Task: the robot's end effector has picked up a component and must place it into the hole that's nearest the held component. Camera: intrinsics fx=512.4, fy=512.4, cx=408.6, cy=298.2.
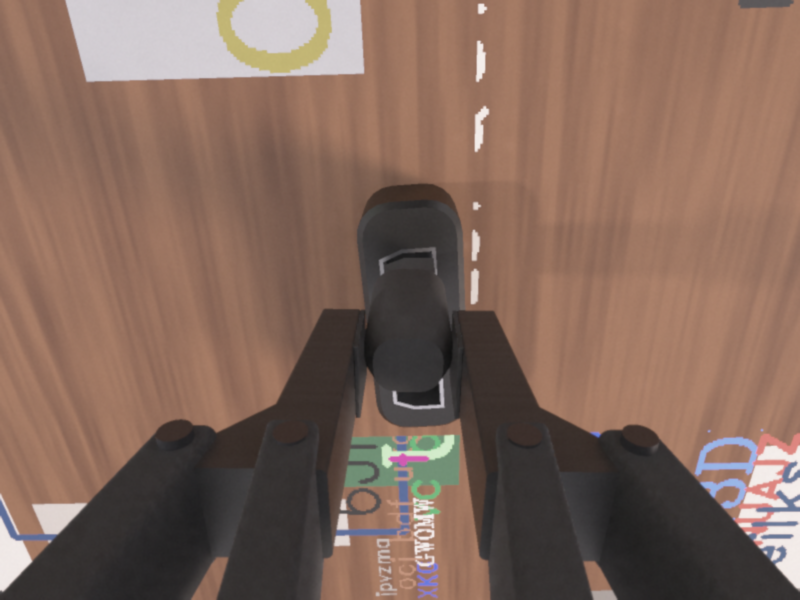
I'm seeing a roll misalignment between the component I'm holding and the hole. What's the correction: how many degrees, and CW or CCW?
5° CCW
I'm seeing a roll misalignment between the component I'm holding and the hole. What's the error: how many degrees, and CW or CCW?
5° CW
